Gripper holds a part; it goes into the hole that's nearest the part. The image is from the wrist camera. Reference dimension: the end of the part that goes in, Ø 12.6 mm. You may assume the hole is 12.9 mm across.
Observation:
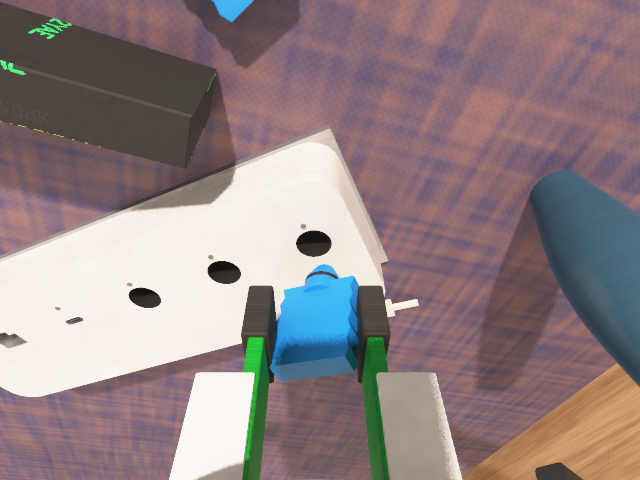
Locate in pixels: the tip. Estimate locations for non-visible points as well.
[325, 271]
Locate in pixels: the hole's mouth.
[313, 243]
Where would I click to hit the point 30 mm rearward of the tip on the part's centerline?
[314, 341]
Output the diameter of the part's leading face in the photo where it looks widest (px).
20 px
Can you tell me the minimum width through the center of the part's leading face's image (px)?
14 px
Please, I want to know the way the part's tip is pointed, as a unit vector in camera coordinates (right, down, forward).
[0.12, -0.65, 0.75]
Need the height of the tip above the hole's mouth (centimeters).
0.81 cm
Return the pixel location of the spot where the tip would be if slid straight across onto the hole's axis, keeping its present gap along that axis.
[313, 259]
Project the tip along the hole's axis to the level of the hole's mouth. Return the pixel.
[324, 255]
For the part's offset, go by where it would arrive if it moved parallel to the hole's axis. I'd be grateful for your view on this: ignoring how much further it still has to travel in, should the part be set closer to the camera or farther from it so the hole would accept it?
closer
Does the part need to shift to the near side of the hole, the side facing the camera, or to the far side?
near
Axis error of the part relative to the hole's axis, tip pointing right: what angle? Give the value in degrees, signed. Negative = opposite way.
7
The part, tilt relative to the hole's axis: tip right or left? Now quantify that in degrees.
Right, 7 degrees
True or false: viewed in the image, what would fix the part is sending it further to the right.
False
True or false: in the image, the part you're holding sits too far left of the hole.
False
